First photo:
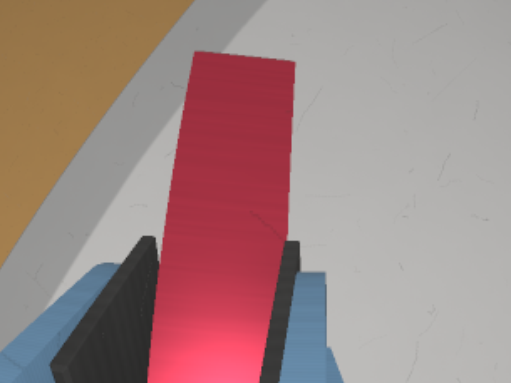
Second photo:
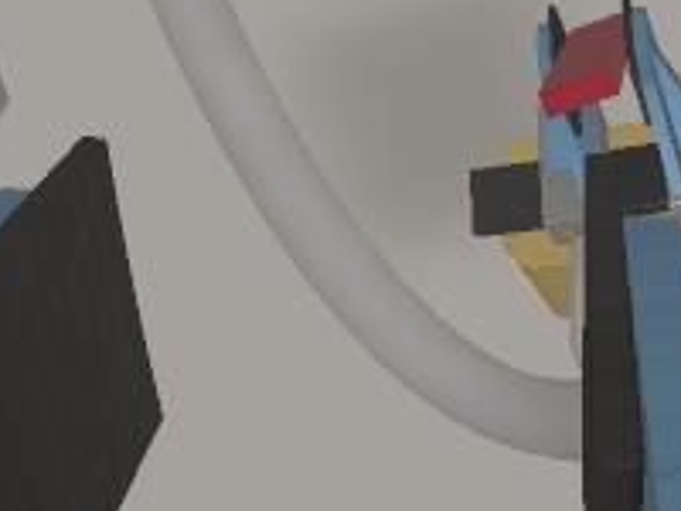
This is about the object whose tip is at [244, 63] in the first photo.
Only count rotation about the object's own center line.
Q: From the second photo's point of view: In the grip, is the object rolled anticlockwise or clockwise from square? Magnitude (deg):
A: anticlockwise, 10.5°
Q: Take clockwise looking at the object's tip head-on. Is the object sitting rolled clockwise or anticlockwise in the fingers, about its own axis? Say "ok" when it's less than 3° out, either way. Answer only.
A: anticlockwise
